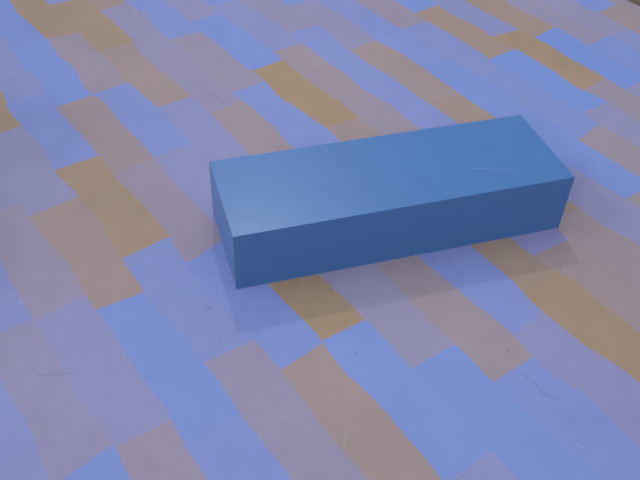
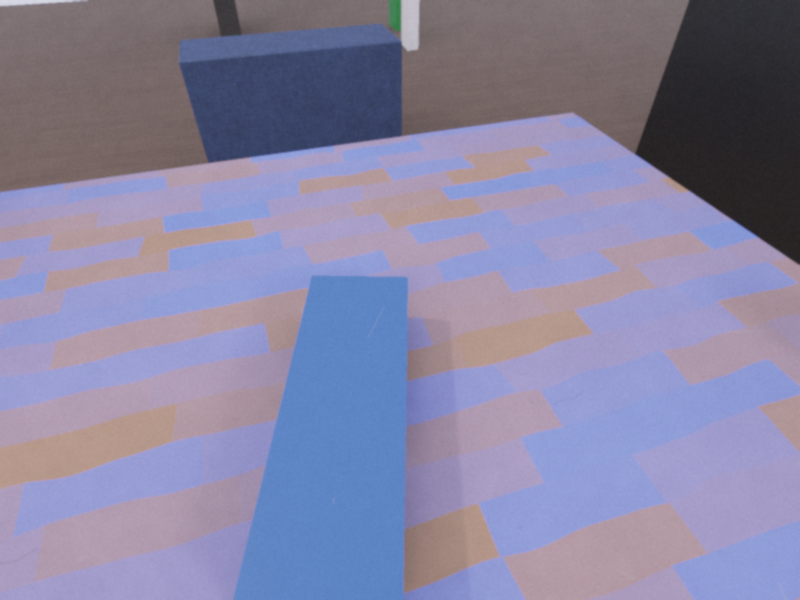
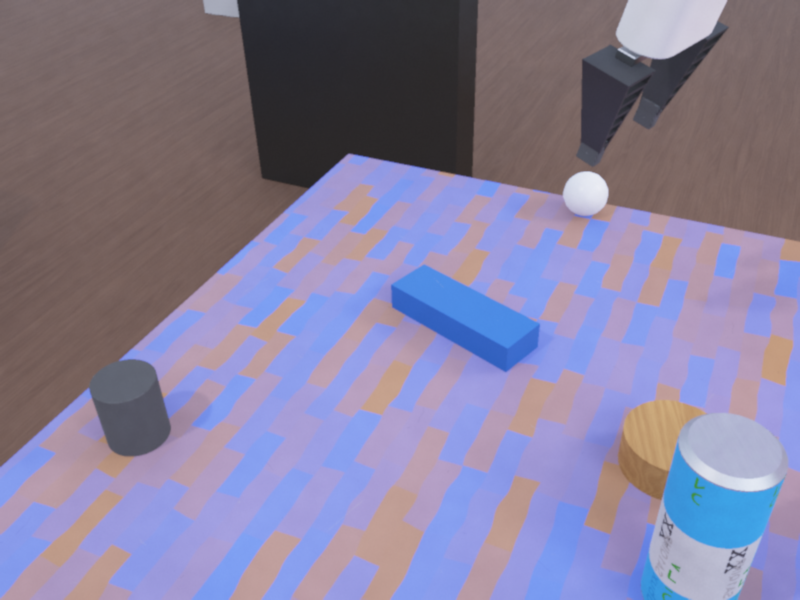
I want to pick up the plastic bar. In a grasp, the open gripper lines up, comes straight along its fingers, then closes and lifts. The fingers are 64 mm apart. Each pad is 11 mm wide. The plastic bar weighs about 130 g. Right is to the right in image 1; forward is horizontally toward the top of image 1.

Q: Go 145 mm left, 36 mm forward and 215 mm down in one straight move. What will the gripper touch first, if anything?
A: The cylinder
